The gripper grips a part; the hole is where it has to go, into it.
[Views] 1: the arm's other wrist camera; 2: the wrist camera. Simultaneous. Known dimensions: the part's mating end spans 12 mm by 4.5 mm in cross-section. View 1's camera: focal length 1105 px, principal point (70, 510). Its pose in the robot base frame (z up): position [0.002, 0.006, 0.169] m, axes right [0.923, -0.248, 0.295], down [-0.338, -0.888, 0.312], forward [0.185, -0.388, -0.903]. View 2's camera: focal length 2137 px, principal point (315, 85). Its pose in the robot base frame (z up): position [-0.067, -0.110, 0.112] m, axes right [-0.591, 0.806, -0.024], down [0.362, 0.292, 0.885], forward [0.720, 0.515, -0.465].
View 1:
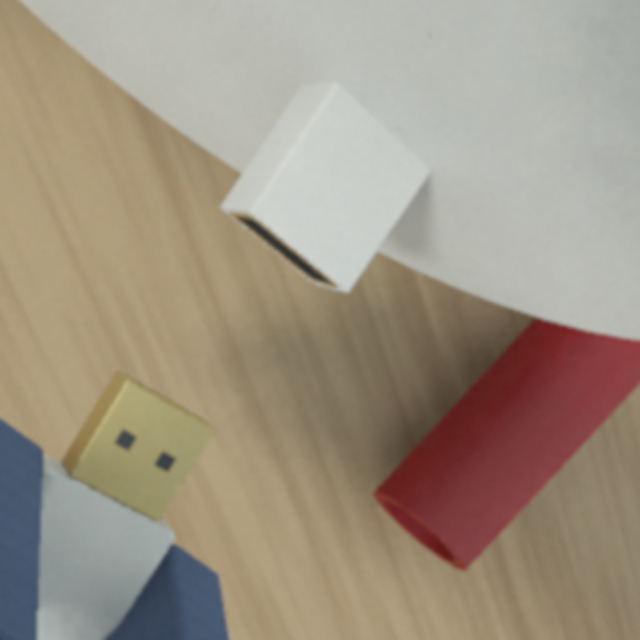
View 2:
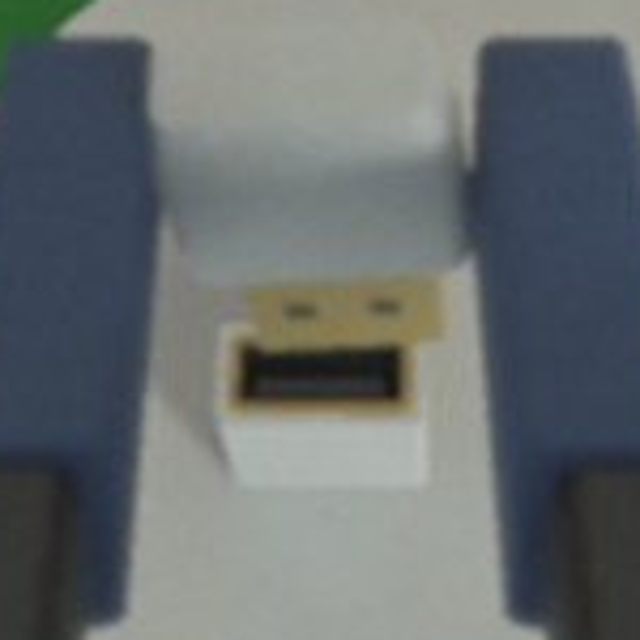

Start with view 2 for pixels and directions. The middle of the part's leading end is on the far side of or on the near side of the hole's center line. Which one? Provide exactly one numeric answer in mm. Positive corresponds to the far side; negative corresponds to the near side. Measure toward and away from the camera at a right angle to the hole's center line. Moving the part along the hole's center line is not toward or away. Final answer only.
-4.0

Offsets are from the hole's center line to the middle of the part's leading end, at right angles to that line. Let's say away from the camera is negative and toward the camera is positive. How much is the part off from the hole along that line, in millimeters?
+4.0 mm

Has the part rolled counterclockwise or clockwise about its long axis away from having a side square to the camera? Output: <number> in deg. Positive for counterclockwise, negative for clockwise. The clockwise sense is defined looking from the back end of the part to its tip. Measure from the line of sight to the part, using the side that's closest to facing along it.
-13.4

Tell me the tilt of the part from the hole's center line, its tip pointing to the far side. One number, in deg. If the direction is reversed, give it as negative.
-4.3

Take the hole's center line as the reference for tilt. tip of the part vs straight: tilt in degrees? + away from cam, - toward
-4.3°

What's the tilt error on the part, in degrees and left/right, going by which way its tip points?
3.6° right

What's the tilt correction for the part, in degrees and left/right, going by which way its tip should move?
3.6° left
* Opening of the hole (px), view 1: (284, 249)
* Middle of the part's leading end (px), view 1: (167, 399)
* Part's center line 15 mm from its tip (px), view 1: (94, 516)
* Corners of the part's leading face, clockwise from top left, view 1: (116, 368), (203, 418), (218, 430), (128, 378)
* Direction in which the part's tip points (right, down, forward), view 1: [0.51, -0.84, -0.19]
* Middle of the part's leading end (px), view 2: (352, 315)
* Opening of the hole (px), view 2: (320, 373)
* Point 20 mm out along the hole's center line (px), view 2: (303, 268)
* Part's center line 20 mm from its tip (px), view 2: (313, 165)
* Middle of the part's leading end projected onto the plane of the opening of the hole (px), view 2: (364, 419)
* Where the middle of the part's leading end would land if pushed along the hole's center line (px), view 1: (277, 235)
